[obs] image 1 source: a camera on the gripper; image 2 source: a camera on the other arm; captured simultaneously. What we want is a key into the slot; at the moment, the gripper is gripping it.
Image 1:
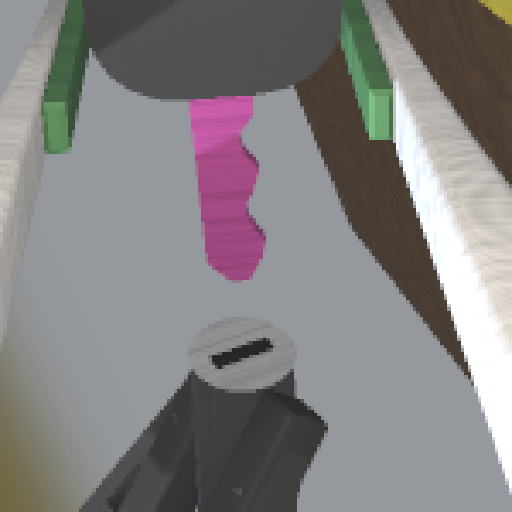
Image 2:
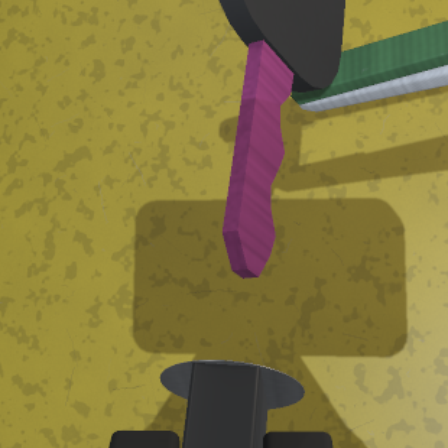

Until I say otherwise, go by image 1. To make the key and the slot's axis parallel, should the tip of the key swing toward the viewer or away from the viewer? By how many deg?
toward, 4°
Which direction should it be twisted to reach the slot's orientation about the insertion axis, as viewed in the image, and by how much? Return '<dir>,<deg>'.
counterclockwise,25
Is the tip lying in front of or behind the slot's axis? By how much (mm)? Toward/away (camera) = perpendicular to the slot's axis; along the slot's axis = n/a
in front, 0.2 mm
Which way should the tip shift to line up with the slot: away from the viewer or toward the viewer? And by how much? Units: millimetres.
away, 0.2 mm
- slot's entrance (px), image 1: (241, 352)
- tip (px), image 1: (239, 275)
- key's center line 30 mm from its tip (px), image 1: (217, 57)
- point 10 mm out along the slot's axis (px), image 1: (239, 284)
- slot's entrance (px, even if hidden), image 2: (231, 386)
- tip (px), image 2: (245, 273)
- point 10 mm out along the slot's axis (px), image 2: (241, 286)
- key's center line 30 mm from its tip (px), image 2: (276, 29)
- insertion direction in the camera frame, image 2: [-0.10, 0.82, -0.56]
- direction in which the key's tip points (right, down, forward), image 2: [-0.13, 0.86, -0.49]
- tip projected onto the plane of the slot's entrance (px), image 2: (234, 386)
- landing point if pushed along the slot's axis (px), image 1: (242, 354)
